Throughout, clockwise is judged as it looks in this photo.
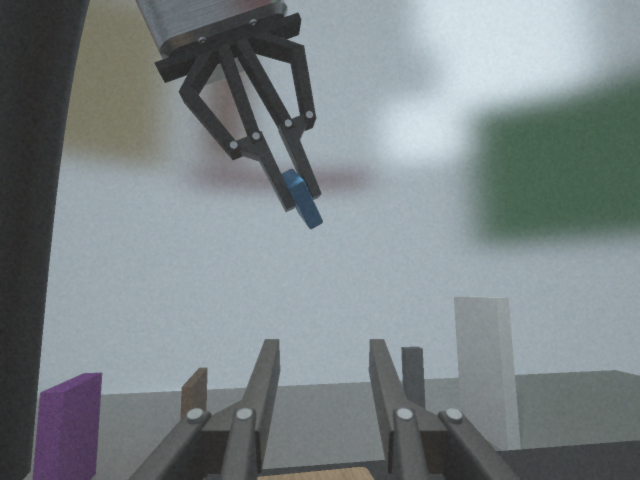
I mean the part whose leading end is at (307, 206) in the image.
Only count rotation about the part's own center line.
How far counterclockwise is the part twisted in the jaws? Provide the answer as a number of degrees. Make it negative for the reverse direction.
+6
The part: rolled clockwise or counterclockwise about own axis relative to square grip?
counterclockwise
